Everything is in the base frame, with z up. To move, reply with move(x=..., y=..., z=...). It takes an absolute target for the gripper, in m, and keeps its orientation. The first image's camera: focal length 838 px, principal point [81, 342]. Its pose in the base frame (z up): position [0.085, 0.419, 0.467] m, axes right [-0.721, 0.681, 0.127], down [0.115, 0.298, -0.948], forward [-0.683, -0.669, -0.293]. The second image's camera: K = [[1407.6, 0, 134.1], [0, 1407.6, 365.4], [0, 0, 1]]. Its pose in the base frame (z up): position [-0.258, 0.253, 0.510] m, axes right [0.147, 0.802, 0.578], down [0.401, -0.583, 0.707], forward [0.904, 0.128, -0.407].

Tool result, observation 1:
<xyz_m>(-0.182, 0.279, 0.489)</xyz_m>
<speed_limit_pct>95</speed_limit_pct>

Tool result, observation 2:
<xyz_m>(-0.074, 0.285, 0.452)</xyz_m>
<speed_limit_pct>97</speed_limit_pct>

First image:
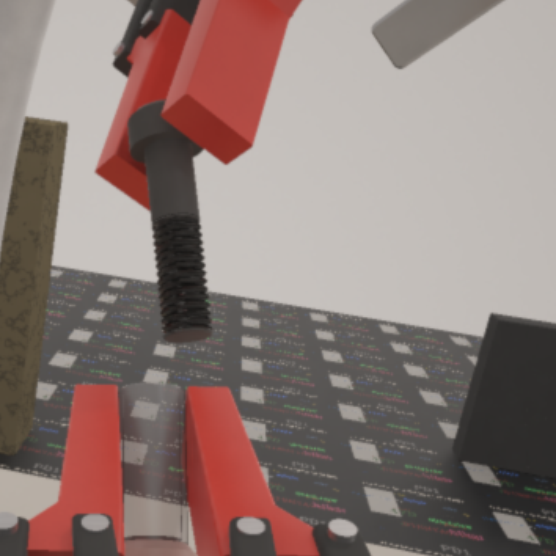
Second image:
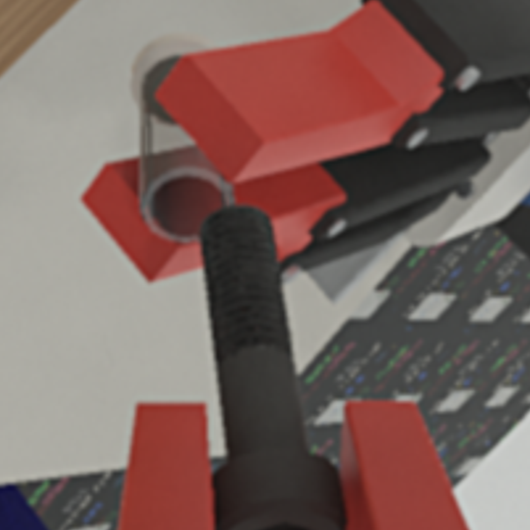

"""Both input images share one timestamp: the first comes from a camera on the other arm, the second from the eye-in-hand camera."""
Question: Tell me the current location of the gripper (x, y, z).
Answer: (-0.074, 0.285, 0.452)
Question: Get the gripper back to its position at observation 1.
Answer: move(x=-0.182, y=0.279, z=0.489)
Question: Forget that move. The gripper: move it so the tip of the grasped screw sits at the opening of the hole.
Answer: move(x=-0.065, y=0.284, z=0.439)
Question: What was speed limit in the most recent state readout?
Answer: 97%
